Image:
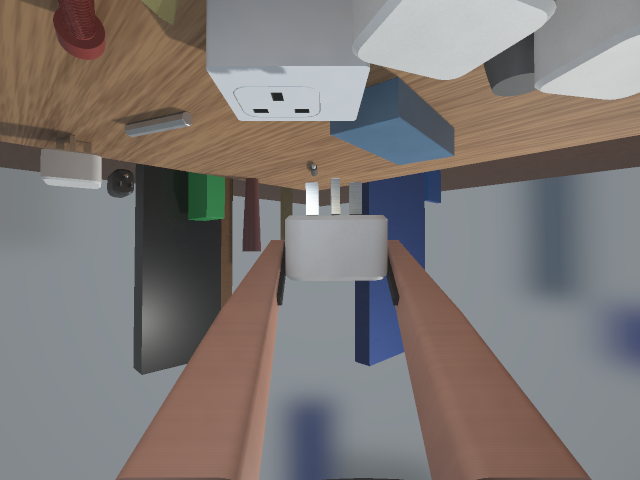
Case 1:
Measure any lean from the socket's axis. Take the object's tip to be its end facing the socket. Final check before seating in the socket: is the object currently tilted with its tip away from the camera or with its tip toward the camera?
It is tilted with its tip 6° toward the camera.
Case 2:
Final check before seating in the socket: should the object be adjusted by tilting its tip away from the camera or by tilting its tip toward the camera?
It should be adjusted by tilting its tip 6° away from the camera.
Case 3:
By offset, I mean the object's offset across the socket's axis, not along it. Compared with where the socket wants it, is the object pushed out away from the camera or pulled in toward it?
Pulled in
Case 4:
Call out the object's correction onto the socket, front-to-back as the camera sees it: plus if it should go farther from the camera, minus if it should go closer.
+9.6 mm
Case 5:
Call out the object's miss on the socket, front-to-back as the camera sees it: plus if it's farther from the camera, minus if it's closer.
-9.6 mm
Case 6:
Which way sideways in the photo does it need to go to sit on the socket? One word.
left
